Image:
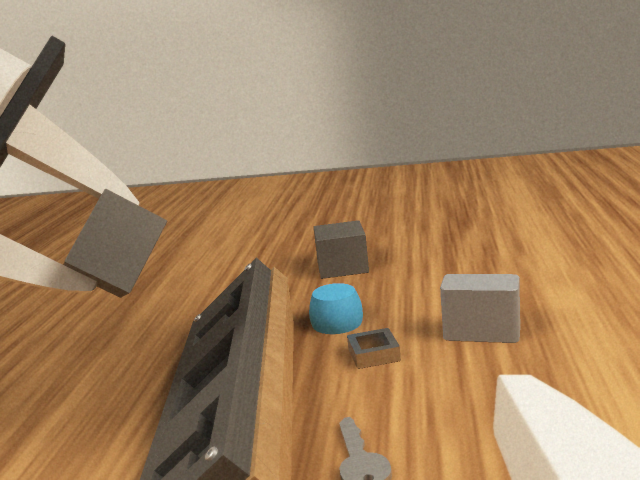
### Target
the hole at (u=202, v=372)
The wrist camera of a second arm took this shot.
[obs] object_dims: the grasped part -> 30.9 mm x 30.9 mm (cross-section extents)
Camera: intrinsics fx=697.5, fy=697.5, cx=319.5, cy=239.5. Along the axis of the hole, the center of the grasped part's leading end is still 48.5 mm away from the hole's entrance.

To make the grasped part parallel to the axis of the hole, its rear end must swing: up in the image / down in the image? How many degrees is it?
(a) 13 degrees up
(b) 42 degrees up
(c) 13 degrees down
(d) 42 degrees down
a

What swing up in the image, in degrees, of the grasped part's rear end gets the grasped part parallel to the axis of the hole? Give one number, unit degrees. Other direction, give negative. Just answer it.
13

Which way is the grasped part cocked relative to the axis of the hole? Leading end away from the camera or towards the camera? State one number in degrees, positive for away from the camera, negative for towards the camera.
-1

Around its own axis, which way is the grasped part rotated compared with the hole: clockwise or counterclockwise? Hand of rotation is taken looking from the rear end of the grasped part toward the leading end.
counterclockwise

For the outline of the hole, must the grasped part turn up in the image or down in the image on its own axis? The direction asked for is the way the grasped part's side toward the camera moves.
down

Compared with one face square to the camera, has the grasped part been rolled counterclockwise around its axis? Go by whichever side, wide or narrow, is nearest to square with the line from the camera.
yes

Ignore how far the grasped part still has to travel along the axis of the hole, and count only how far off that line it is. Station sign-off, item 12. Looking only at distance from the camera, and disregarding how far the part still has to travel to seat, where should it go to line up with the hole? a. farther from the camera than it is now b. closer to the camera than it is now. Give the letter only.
a
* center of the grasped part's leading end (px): (143, 260)
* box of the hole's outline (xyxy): [167, 326, 234, 422]
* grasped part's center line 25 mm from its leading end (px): (84, 231)
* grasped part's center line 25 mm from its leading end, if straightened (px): (93, 219)
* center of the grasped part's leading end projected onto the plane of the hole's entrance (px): (234, 336)
